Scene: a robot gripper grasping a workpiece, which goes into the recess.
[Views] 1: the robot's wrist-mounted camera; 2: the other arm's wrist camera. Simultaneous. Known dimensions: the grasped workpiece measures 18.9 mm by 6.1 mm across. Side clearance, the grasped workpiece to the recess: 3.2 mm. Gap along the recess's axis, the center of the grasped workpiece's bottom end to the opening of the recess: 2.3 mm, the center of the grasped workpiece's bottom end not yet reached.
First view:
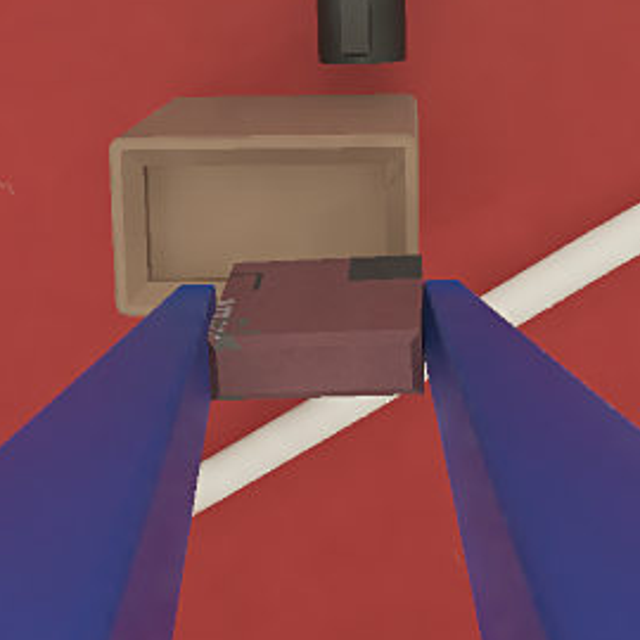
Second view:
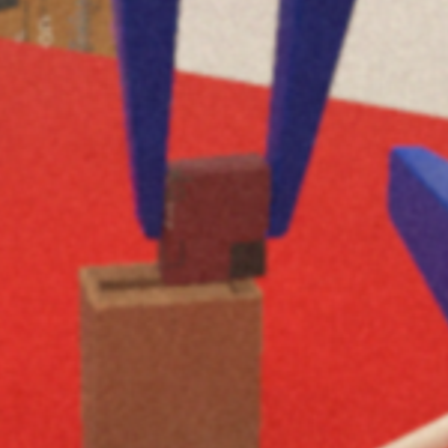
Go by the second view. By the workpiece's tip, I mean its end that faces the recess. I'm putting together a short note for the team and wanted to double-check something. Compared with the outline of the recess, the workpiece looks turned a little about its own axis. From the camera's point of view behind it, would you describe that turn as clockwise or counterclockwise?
Counterclockwise
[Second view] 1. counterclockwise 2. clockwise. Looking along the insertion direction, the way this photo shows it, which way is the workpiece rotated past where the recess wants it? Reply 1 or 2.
1
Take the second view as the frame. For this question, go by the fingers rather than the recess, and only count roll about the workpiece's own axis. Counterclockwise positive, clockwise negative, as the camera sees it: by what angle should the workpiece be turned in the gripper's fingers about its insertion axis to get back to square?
-3°
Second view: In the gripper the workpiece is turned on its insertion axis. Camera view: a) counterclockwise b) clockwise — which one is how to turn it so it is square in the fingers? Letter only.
b
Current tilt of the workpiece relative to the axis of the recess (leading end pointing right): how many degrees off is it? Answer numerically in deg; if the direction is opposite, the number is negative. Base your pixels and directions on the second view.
-1
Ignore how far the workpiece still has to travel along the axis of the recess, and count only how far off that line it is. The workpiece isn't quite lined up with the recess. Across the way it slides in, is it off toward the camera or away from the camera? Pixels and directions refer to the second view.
toward
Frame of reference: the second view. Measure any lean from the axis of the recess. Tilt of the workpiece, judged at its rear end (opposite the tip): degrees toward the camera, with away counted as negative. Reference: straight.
5°
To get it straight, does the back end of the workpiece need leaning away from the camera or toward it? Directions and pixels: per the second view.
Away from the camera
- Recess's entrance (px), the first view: (263, 227)
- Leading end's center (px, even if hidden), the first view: (329, 284)
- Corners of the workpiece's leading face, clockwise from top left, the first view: (245, 268), (412, 261), (414, 300), (249, 307)
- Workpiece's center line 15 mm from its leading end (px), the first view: (320, 336)
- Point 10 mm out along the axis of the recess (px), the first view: (253, 247)
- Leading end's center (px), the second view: (211, 277)
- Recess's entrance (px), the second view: (168, 280)
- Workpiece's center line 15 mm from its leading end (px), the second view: (213, 203)
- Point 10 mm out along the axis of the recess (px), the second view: (168, 230)
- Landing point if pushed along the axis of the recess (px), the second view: (211, 289)
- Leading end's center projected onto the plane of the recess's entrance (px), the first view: (331, 279)
